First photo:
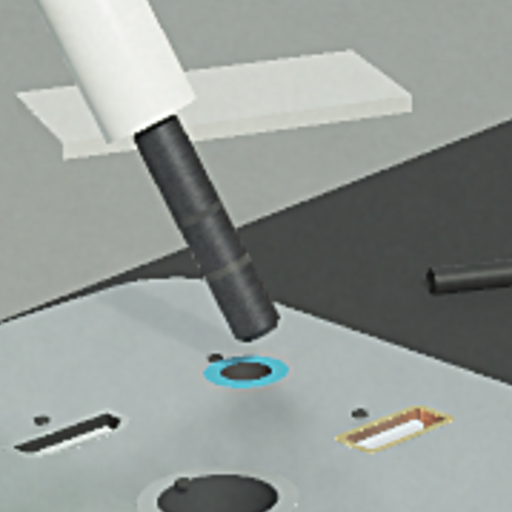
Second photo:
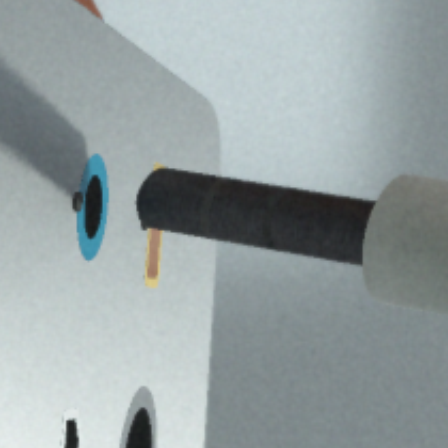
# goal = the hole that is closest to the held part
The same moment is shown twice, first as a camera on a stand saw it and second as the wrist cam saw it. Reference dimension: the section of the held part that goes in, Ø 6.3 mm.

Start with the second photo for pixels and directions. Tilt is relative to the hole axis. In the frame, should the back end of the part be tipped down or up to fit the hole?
up
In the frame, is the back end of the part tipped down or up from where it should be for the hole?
down
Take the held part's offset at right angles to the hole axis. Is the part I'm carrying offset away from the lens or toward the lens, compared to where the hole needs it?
It's offset away from the lens.
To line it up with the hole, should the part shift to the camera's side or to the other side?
the camera's side
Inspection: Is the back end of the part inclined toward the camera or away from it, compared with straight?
The back end is inclined 25° toward the camera.
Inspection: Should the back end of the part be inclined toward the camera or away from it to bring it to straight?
The back end should be inclined 25° away from the camera.
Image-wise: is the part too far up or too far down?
Too far up
